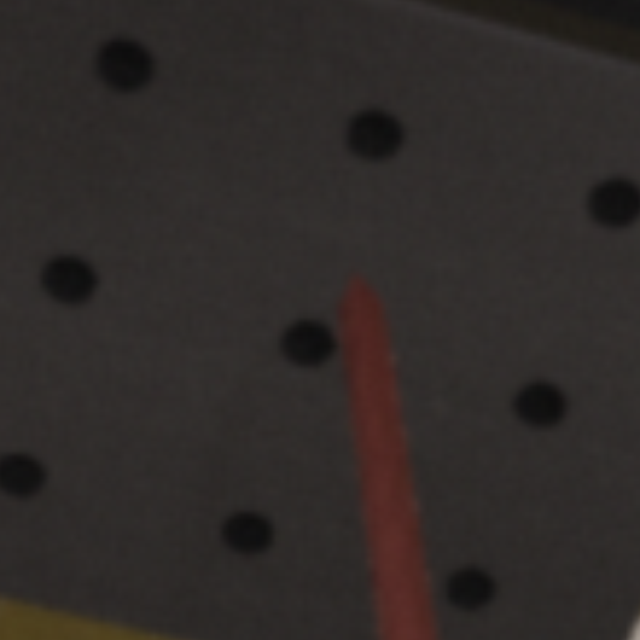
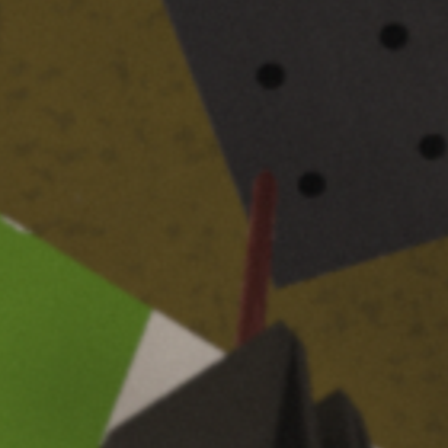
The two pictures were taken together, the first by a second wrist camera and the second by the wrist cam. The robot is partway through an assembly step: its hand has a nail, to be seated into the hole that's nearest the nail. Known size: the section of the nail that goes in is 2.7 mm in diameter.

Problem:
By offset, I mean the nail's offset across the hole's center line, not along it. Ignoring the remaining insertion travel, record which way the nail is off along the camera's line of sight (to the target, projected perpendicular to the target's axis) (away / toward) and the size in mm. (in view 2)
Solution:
Away, 0.7 mm

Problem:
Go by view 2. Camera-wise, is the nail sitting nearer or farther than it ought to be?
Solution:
farther

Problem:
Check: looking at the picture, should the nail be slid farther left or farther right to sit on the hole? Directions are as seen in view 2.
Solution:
Farther right

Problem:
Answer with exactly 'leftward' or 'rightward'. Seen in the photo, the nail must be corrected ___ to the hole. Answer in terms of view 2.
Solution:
rightward

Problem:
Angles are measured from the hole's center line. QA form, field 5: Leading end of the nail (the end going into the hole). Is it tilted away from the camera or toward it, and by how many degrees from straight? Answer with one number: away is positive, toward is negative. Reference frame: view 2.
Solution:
6°

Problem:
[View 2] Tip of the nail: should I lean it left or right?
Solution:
Left.

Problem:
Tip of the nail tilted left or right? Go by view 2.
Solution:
Right
